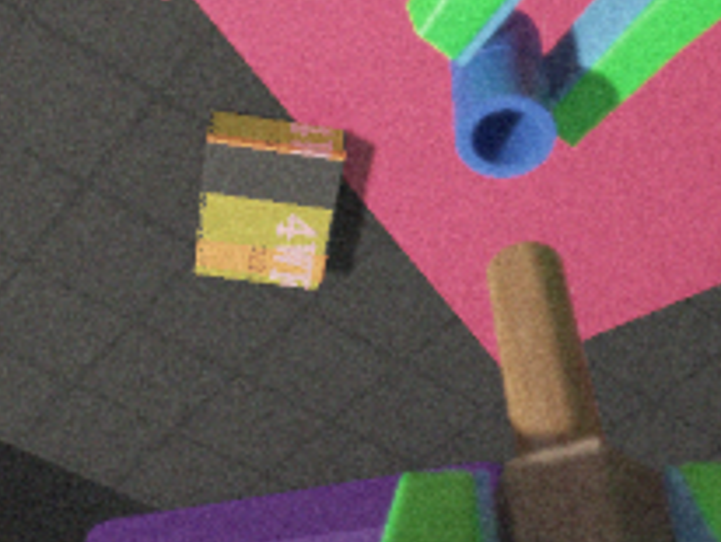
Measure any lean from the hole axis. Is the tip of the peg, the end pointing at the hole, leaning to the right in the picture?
No

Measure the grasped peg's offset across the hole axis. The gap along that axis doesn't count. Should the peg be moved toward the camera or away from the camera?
away from the camera

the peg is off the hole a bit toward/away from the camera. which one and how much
toward, 1 mm
